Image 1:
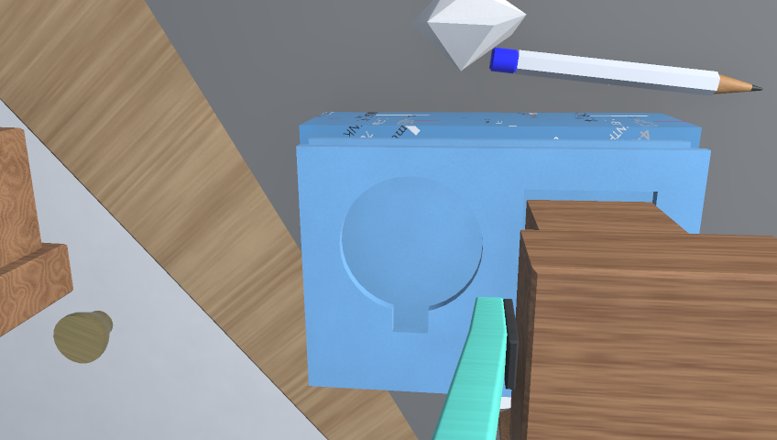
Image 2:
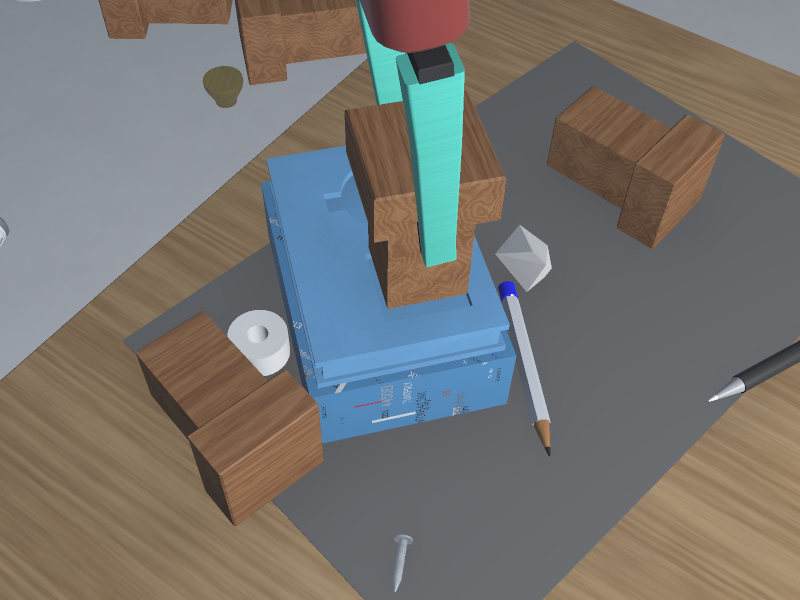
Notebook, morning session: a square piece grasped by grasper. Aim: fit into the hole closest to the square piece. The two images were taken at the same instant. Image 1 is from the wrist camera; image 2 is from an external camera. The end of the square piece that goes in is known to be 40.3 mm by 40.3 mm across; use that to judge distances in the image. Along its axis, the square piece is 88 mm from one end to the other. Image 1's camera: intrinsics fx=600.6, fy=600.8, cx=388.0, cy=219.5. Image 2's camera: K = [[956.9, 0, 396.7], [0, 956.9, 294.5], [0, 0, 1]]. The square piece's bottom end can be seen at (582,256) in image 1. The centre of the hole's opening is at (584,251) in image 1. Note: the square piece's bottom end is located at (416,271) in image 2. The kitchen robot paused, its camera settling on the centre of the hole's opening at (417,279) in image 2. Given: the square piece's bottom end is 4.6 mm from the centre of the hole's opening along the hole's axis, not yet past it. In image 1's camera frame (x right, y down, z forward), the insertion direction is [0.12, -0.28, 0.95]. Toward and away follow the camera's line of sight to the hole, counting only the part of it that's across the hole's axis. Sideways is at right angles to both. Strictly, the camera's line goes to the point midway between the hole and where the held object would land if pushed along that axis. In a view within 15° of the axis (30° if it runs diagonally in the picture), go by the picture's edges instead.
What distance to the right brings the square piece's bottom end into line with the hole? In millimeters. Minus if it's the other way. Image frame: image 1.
1.5
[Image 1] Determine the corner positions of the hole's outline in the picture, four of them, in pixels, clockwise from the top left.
(524,189), (657,191), (643,311), (517,306)
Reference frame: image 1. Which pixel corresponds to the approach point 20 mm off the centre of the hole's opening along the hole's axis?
(597,272)
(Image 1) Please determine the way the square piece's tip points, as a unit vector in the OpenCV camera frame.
[0.12, -0.28, 0.95]
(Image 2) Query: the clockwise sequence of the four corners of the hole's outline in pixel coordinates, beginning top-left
(365,254), (448,239), (472,305), (385,322)
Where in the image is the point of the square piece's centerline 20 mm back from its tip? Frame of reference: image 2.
(418,245)
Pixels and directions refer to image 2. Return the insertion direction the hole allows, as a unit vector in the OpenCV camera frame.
[-0.01, 0.61, 0.80]
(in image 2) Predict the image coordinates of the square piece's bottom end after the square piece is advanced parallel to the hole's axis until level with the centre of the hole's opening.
(416,277)
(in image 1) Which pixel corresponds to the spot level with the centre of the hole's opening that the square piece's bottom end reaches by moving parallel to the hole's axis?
(580,252)
